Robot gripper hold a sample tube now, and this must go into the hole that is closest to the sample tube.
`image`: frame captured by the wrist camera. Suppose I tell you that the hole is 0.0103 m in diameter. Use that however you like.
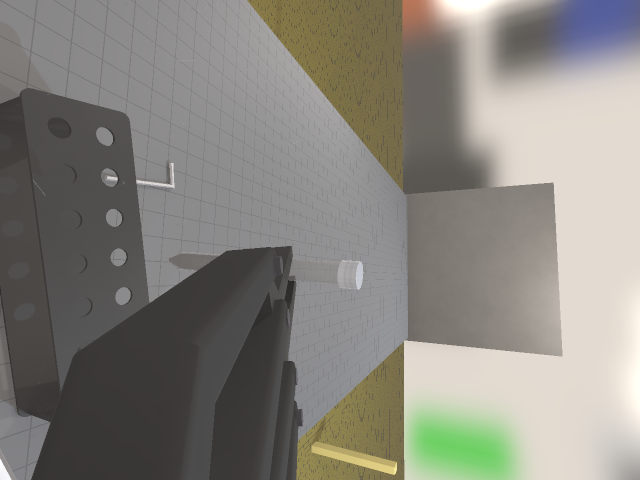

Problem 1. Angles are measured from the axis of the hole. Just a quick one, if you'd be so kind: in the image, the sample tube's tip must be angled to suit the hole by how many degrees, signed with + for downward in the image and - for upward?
+3°
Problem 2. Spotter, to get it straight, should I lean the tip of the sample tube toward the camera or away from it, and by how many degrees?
Away from the camera, 3°
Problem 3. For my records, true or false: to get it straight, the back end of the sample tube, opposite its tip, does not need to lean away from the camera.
True
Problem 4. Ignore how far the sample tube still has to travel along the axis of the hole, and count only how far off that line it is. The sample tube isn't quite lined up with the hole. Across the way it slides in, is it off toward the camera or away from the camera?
toward
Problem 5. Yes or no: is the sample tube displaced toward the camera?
Yes
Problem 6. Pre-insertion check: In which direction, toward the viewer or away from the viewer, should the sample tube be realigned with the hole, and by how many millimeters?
Away from the viewer, 4 mm
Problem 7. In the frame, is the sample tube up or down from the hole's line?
It's down from the line in the frame.
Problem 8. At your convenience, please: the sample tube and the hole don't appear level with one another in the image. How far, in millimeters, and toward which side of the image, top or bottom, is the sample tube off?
Toward the bottom, 1 mm
